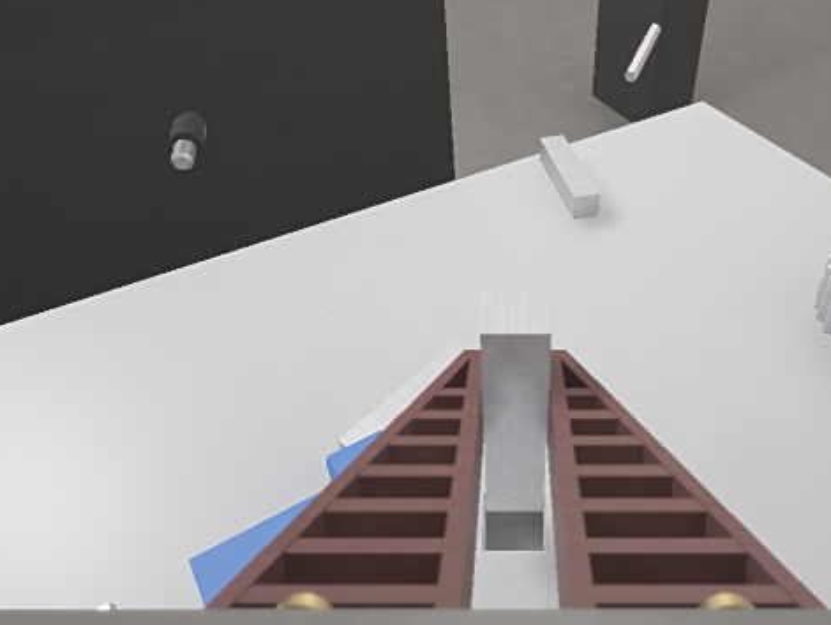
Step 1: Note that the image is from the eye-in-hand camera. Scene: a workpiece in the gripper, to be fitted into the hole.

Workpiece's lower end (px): (514, 486)
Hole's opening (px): (515, 521)
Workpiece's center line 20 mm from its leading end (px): (515, 423)
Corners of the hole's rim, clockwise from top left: (486, 494), (544, 494), (546, 549), (484, 549)
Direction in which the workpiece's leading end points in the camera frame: [0.00, 0.78, 0.63]
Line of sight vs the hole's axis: 31.3 deg
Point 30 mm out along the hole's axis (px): (515, 431)
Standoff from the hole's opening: 11.6 mm
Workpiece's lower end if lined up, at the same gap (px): (515, 489)
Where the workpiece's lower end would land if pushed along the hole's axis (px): (514, 518)

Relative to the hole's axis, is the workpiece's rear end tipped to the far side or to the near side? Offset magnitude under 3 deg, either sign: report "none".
none
